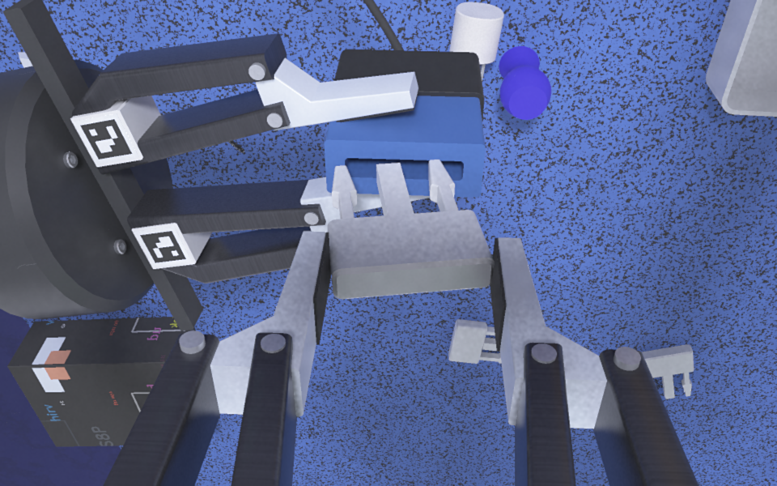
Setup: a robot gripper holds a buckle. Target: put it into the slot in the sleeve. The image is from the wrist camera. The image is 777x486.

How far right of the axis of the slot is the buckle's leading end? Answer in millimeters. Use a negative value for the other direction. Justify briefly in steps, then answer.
Leading end at (388, 171), slot at (404, 169)
Gap along the axis ≈ 2.7 mm
Pushed straight in, it lands at (388, 166)
Its miss has a component of 15.7 px left
Scale that way ≈ 3.51 px/mm
Offset = 15.7 / 3.51 = 4.5 mm
So: -4.5

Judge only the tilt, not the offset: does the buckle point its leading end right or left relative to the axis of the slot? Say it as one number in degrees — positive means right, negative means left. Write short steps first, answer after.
Leading end at (388, 171)
30 mm back along its center line: (402, 231)
If it were straight, that would be at (382, 235)
The difference has a component of 19.7 px right
At about 4.03 px/mm, that's 19.7 / 4.03 = 4.9 mm
Its back end leans asin(4.9 / 30) = 9° that way, so its leading end points left
So: -9

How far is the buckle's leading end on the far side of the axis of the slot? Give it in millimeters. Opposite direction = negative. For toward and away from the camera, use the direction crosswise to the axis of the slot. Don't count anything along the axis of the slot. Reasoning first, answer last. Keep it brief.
Leading end at (388, 171), slot at (404, 169)
Gap along the axis ≈ 2.7 mm
Pushed straight in, it lands at (388, 166)
Its miss has a component of 1.5 px towards the camera
Scale that way ≈ 3.02 px/mm
Offset = 1.5 / 3.02 = 0.5 mm
So: -0.5

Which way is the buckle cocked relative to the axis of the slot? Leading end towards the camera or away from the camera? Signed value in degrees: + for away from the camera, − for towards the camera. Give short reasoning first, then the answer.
If it were straight, the buckle would be seen about 32° from end-on
It's seen about 30° from end-on
Its back end leans 32 - 30 = 2° towards the camera, so its leading end points away from the camera
So: 2

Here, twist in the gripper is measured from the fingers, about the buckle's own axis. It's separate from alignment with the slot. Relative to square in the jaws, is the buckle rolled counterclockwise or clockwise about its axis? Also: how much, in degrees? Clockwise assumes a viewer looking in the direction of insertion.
counterclockwise, 1°

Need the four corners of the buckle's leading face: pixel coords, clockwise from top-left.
(334, 166), (440, 159), (439, 177), (335, 184)

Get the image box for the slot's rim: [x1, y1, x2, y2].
[344, 157, 464, 180]
